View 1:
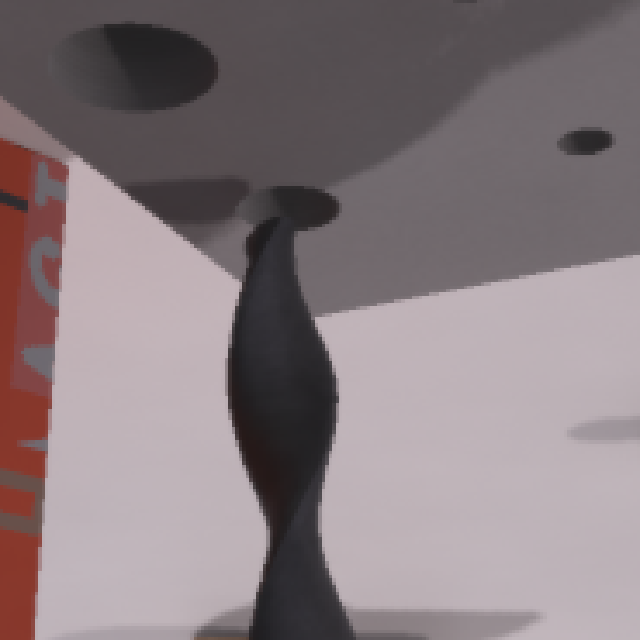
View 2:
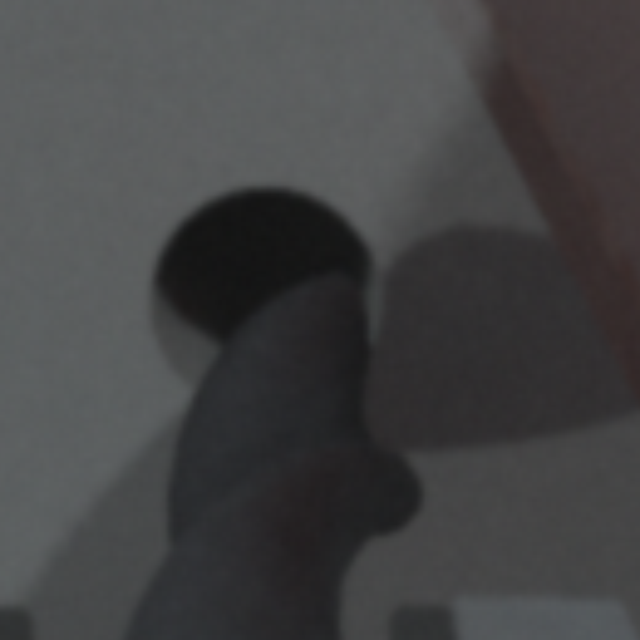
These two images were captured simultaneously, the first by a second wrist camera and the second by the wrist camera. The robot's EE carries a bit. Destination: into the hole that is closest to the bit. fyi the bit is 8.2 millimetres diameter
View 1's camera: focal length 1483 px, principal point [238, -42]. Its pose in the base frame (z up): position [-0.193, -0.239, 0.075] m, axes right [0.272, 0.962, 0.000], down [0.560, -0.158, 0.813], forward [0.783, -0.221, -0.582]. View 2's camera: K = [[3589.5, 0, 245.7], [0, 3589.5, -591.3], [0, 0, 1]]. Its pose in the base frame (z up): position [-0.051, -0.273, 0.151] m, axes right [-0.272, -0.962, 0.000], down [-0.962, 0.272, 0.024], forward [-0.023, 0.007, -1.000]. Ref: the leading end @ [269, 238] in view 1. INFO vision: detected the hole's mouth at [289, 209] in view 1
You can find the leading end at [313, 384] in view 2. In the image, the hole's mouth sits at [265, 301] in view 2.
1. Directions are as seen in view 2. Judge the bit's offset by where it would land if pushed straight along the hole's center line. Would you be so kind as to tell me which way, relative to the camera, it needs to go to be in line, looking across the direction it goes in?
Toward the camera
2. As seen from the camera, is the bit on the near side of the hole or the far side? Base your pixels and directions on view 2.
far
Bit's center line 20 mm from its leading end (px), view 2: [281, 577]
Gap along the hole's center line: 3.5 mm
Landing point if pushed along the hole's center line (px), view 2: [311, 356]
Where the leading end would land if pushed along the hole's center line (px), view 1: [269, 198]
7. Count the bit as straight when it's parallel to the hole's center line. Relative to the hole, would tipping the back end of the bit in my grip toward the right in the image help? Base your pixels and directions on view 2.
Yes
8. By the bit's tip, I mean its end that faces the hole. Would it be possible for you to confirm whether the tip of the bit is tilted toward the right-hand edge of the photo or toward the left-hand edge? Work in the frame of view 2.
It is tilted toward the right-hand edge.
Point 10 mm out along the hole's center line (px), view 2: [267, 382]
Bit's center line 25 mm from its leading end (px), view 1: [297, 571]
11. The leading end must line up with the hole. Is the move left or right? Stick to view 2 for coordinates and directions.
Left
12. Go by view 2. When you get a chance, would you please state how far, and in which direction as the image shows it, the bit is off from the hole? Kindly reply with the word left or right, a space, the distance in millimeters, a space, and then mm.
right 1.6 mm
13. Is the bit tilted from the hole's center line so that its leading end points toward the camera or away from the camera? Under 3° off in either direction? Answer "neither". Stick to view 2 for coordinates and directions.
neither
